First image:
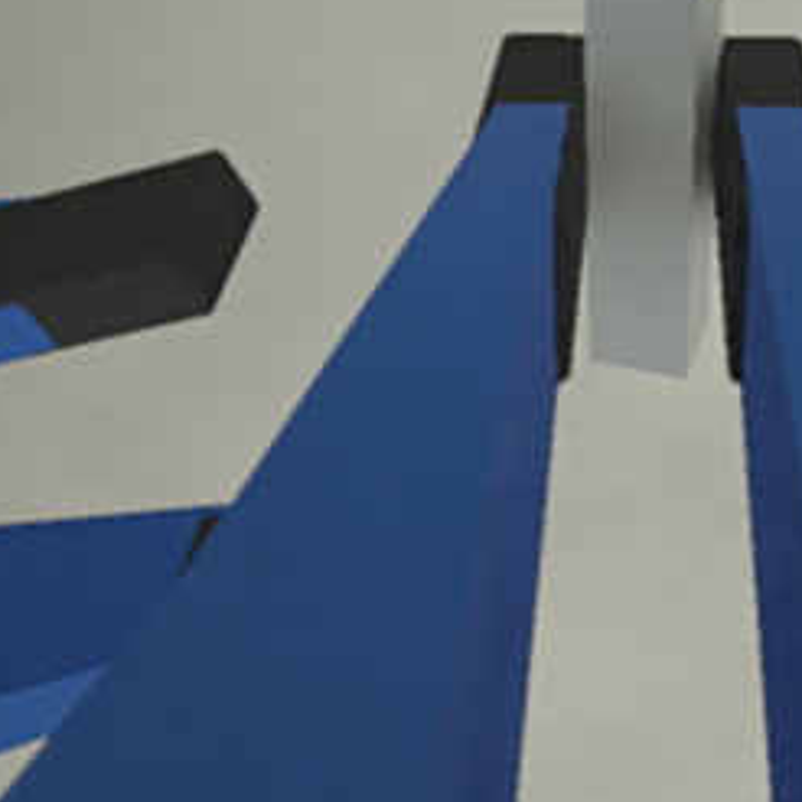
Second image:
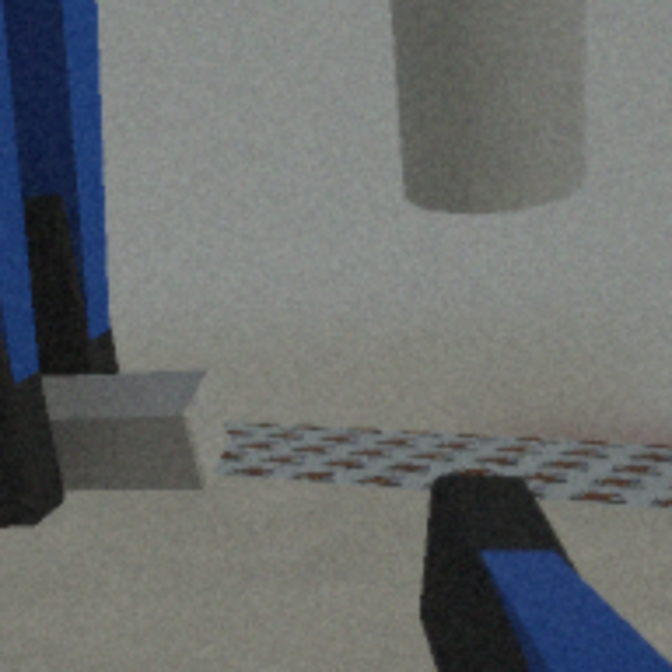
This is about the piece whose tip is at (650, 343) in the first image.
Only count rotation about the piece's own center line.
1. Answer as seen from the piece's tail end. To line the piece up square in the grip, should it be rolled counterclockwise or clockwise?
Counterclockwise
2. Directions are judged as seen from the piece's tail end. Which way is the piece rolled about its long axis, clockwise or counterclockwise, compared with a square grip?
Clockwise
